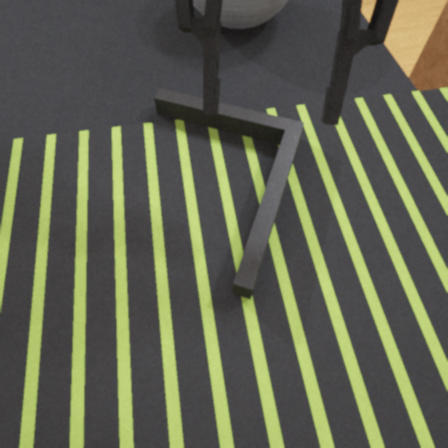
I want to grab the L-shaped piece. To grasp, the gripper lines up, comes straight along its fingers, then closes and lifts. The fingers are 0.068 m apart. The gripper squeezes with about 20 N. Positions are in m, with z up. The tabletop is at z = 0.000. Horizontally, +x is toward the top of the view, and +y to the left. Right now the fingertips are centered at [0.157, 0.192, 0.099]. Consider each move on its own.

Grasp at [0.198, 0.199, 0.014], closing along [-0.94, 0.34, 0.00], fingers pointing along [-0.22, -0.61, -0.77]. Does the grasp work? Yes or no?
No

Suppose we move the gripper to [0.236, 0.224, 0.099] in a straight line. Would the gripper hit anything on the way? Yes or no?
No

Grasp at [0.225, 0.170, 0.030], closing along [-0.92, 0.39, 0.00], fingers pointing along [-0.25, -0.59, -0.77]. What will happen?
The fingers miss it, and close on air.
